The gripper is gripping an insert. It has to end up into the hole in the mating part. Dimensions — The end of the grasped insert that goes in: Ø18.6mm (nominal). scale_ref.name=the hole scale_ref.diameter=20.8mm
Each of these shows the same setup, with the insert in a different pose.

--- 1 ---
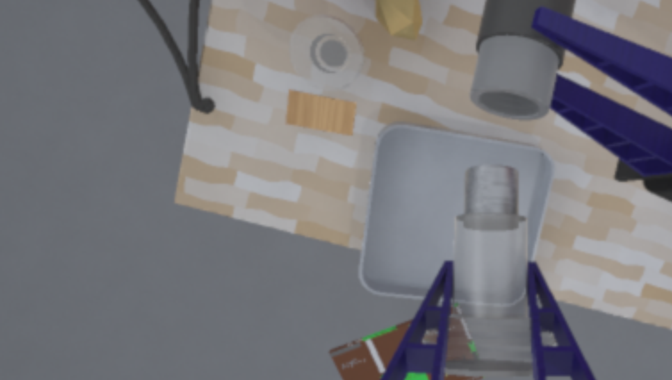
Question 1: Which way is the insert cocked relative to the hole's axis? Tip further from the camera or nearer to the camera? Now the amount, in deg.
Further, 1°
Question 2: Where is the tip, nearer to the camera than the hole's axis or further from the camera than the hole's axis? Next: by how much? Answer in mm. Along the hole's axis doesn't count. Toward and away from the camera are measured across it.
Further, 6.1 mm
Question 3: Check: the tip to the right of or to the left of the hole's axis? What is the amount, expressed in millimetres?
Left, 1.0 mm
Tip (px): (491, 171)
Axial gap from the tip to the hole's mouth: 21.8 mm

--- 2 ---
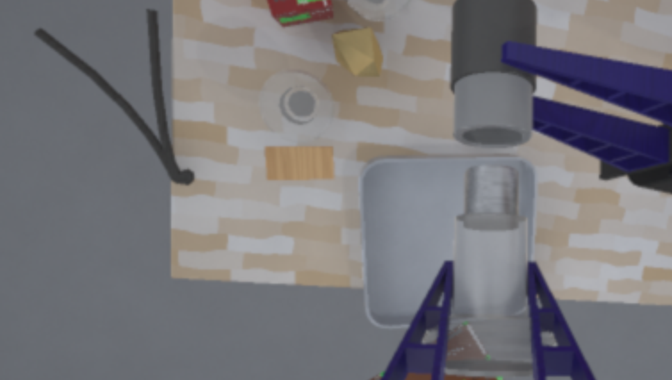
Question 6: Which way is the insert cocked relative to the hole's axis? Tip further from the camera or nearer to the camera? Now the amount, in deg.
0°
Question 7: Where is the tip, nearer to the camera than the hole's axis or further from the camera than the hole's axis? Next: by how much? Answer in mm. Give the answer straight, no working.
0.0 mm
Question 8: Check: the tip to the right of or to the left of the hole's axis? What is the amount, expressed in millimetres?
0.0 mm
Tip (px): (491, 171)
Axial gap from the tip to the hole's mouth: 11.9 mm

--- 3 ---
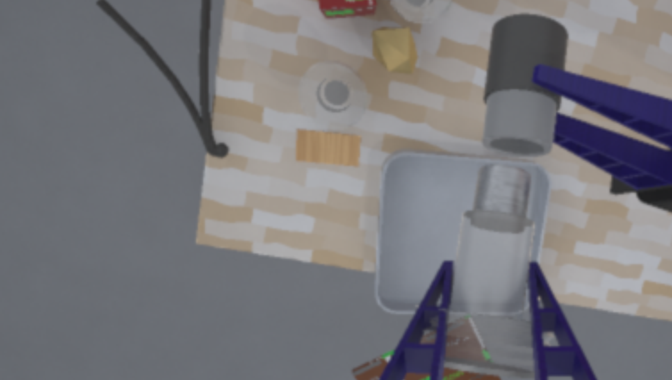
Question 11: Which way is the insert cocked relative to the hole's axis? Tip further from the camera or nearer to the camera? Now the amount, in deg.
Further, 2°
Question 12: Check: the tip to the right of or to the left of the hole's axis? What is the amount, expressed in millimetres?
Left, 3.0 mm
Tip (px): (505, 172)
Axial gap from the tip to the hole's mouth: 15.1 mm

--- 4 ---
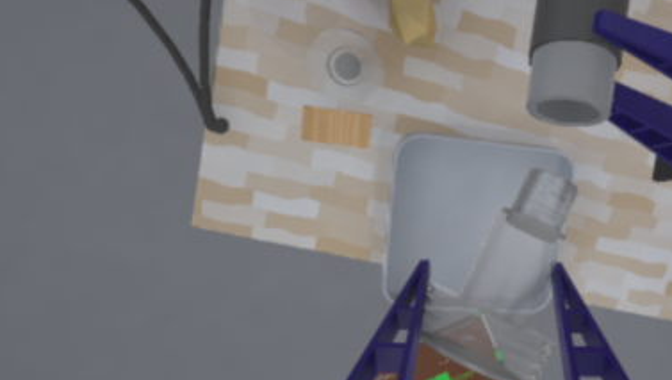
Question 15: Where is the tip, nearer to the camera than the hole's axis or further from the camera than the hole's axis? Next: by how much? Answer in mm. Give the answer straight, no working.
Further, 11.1 mm
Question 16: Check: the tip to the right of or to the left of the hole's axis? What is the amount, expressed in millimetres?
Left, 1.0 mm
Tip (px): (554, 180)
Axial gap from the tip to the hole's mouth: 19.9 mm
